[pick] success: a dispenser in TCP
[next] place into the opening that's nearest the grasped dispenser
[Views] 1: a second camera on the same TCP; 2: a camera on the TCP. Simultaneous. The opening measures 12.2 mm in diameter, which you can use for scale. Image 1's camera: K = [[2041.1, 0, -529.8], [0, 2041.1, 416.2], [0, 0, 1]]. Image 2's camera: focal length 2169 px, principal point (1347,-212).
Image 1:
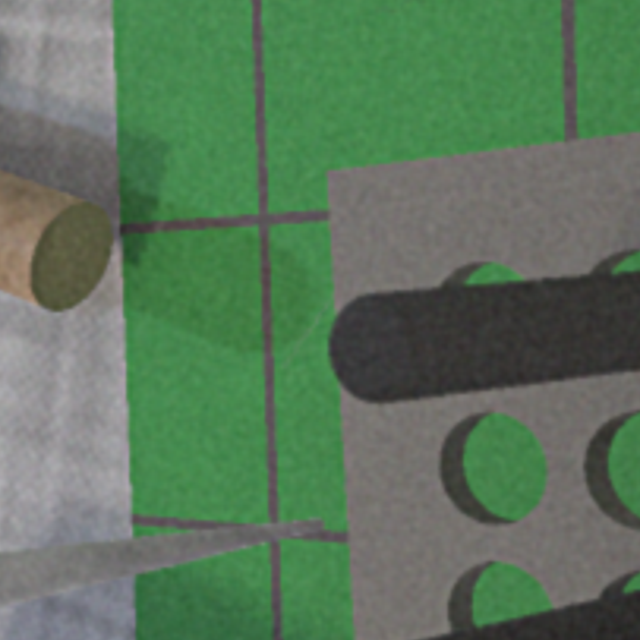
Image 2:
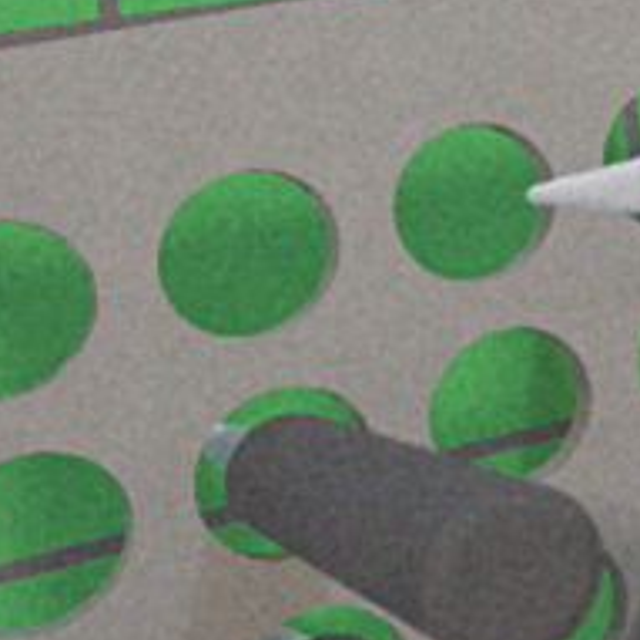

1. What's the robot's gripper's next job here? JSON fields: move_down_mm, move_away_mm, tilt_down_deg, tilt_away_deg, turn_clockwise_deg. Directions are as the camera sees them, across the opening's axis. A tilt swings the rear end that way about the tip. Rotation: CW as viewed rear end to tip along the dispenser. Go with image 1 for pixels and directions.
{"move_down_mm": -2.6, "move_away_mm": -1.0, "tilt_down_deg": 0, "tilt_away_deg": 0, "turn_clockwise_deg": 0}
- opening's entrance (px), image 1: (491,468)
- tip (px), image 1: (319,523)
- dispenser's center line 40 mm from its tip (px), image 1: (34,573)
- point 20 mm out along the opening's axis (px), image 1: (374,488)
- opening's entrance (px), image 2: (476,202)
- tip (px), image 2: (536,194)
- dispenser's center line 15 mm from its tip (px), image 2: (602,189)
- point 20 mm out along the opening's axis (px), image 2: (545,195)
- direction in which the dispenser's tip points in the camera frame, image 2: [-0.57, 0.17, 0.80]
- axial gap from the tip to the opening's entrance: 28.3 mm
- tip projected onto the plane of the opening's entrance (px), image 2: (438,203)
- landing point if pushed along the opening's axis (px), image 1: (488,494)
